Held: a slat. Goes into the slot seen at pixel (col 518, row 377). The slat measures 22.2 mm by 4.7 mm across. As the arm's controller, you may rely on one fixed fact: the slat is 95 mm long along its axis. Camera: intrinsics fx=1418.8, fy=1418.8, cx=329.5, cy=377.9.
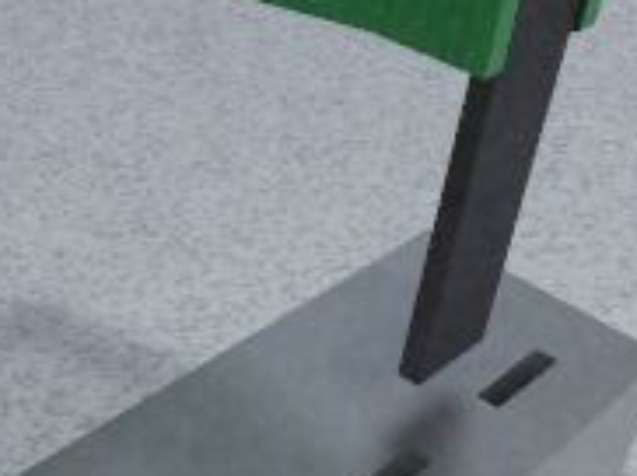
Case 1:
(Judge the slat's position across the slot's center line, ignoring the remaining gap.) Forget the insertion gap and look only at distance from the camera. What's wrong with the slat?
Too close to the camera.
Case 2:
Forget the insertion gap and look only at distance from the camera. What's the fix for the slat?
Move it away from the camera.
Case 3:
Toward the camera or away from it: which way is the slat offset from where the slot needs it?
Toward
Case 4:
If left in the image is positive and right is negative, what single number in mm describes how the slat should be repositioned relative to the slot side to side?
-15 mm
